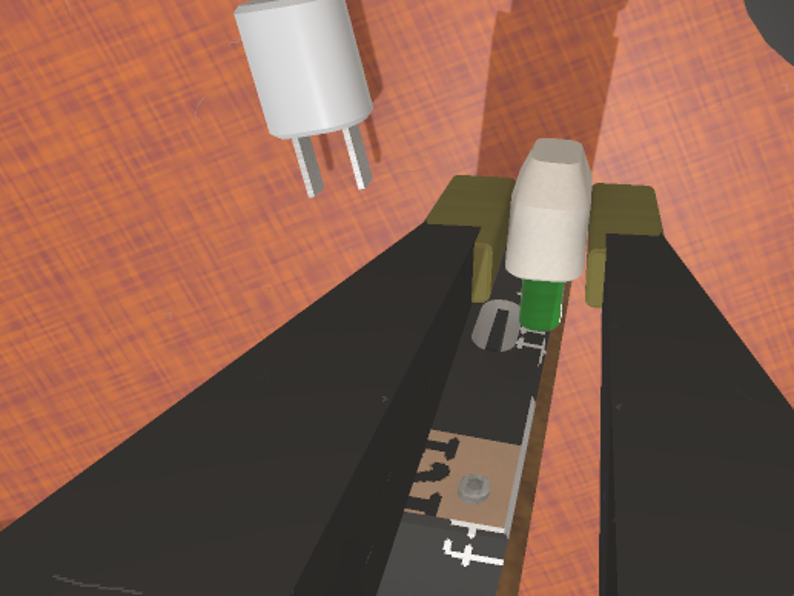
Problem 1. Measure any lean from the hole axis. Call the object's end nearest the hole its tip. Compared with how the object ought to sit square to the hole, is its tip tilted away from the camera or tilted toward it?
Toward it

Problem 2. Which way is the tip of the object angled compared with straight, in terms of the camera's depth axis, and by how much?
Toward the camera, 3°

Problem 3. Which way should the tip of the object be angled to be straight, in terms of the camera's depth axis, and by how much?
Away from the camera, 3°

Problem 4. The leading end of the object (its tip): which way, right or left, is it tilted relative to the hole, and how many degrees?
Right, 6°

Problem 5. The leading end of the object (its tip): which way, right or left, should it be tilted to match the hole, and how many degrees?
Left, 6°

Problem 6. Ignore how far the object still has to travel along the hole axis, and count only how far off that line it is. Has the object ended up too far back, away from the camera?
No

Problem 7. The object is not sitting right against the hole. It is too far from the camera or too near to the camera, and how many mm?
Too near to the camera, by 0.7 mm.

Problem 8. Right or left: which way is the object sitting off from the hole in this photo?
right

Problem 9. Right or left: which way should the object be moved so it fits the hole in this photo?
left

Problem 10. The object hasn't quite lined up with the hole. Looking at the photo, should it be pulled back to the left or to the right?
It should be pulled back to the left.
